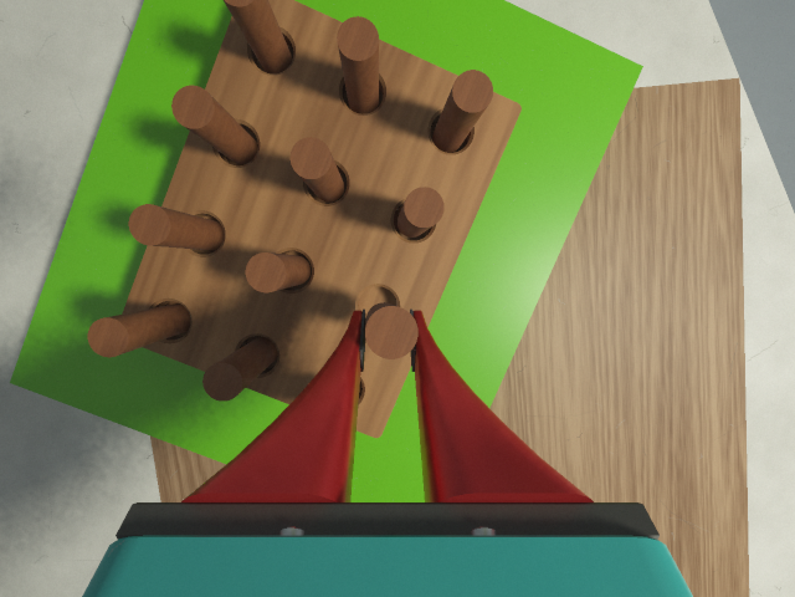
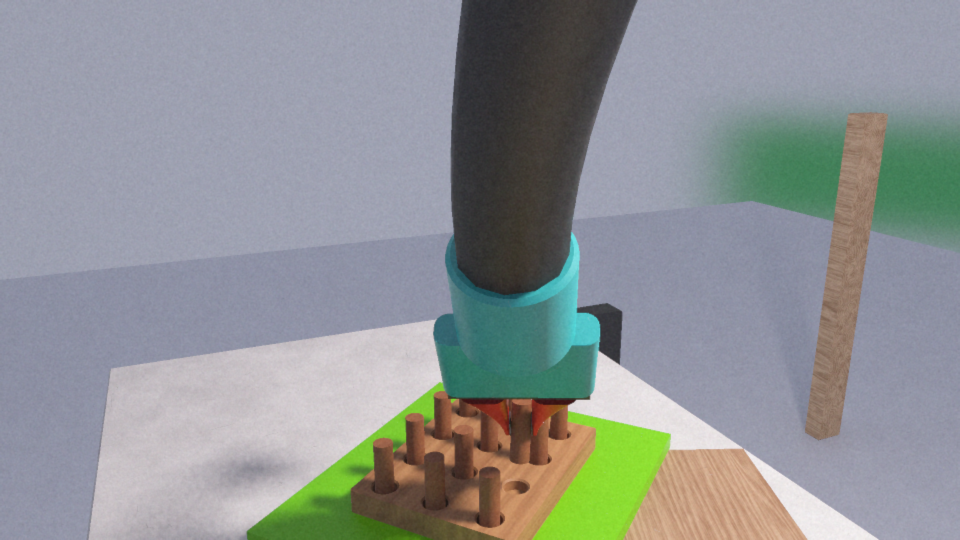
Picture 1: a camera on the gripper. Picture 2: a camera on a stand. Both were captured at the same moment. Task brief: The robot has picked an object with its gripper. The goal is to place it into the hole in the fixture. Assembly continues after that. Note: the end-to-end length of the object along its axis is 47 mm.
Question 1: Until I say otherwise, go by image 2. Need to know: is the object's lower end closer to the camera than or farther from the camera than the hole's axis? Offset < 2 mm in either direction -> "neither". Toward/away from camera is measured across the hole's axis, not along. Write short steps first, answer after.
Tip at (519, 459), hole at (515, 486)
Gap along the axis ≈ 24.8 mm
Pushed straight in, it lands at (519, 488)
Its miss has a component of 2.1 px closer to the camera
Scale that way ≈ 0.75 px/mm
Offset = 2.1 / 0.75 = 2.8 mm
Answer: Closer
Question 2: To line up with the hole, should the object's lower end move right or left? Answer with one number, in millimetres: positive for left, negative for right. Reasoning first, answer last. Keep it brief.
Tip at (519, 459), hole at (515, 486)
Gap along the axis ≈ 24.8 mm
Pushed straight in, it lands at (519, 488)
Its miss has a component of 3.3 px right
Scale that way ≈ 1.31 px/mm
Offset = 3.3 / 1.31 = 2.5 mm
Answer: 2.5
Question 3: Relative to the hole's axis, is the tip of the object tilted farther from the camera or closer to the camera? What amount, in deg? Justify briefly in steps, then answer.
If it were straight, the object would be seen about 59° from end-on
It's seen about 64° from end-on
Its back end leans 64 - 59 = 5° farther from the camera, so its tip points closer to the camera
Answer: 5° closer
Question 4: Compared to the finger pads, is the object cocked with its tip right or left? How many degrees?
3° left
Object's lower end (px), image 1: (383, 320)
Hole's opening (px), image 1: (377, 306)
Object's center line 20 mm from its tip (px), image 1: (386, 324)
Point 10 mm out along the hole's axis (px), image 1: (377, 309)
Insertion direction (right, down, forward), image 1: [-0.03, -0.08, 1.00]
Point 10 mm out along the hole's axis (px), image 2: (515, 474)
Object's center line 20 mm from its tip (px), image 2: (520, 434)
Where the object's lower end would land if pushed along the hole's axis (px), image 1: (383, 312)
